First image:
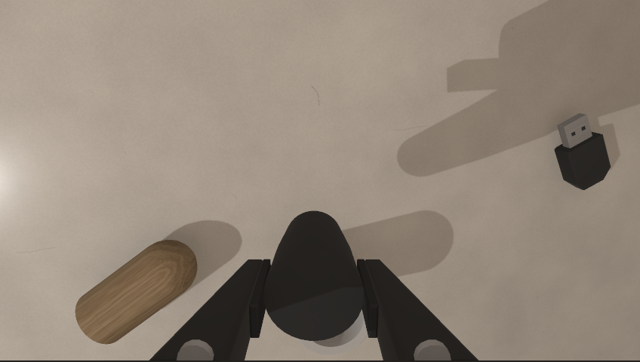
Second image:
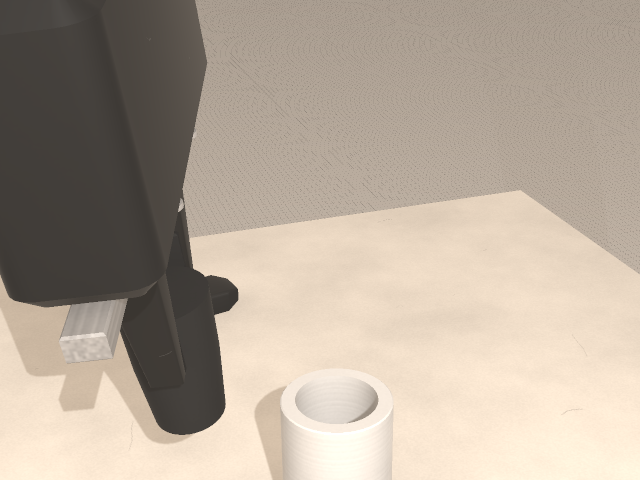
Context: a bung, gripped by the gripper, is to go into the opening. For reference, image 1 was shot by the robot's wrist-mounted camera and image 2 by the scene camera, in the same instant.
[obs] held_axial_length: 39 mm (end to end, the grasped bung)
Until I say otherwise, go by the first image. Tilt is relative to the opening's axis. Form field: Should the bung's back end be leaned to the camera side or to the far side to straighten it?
The back end should be leaned 8° to the far side.
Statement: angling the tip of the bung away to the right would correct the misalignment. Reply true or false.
false
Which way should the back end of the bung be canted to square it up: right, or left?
It should be canted right.
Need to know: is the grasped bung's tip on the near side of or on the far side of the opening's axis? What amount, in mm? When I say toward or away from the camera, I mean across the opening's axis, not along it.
Near side, 40.9 mm
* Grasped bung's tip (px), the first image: (313,237)
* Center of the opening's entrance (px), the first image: (334,322)
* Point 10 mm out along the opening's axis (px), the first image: (339,341)
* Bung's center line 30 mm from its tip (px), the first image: (313,278)
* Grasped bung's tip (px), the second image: (190,409)
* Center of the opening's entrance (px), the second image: (336,398)
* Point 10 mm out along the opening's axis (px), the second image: (336,368)
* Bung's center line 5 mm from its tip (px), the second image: (186,395)
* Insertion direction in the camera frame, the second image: [0.01, 0.91, 0.42]
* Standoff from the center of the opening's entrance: 4.1 mm
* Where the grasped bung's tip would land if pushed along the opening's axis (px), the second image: (191,421)
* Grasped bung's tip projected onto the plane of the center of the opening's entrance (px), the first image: (312,232)
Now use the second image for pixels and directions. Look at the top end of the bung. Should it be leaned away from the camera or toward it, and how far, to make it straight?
Away from the camera, 7 degrees
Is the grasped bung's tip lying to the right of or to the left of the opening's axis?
Left
